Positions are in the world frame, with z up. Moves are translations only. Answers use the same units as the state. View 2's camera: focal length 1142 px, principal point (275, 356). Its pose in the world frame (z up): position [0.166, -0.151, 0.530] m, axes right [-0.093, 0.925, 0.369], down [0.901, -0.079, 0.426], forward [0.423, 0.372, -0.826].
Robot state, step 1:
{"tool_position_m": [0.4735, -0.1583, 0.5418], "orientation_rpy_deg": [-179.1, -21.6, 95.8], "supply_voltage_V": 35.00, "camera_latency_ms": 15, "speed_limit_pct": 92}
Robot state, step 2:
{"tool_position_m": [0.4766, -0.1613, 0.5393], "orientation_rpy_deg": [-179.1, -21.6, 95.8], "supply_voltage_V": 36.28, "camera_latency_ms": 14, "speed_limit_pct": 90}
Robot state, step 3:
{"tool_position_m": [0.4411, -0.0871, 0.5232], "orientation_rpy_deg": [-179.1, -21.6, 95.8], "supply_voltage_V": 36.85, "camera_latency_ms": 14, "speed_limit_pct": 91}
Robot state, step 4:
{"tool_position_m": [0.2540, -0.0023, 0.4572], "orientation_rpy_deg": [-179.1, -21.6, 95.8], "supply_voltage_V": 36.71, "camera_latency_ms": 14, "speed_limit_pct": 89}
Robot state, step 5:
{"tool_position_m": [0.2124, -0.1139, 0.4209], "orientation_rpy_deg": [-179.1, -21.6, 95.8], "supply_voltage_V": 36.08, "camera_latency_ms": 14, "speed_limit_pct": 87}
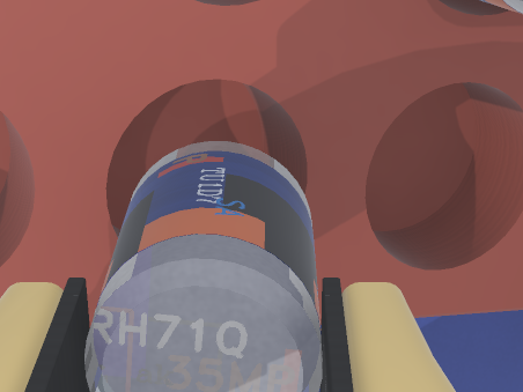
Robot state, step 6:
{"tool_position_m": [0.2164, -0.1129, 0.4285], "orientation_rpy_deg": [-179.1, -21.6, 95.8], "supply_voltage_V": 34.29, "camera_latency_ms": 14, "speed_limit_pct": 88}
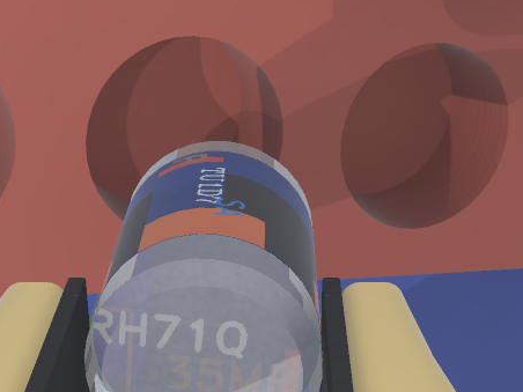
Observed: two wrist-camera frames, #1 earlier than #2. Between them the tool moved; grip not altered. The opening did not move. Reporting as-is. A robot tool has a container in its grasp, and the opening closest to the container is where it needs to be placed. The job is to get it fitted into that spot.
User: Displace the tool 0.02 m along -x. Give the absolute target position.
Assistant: [0.1964, -0.1129, 0.4285]
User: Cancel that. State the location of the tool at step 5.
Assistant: [0.2124, -0.1139, 0.4209]
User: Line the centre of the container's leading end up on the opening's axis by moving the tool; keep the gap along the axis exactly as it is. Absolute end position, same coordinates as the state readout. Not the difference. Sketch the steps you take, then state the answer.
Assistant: Now at [0.2164, -0.1129, 0.4285]
Move by [-0.0073, -0.0004, 0.0000]
x: 0.2164 - 0.0073 = 0.2091
y: -0.1129 - 0.0004 = -0.1133
z: 0.4285 + 0.0000 = 0.4285
So: [0.2091, -0.1133, 0.4285]
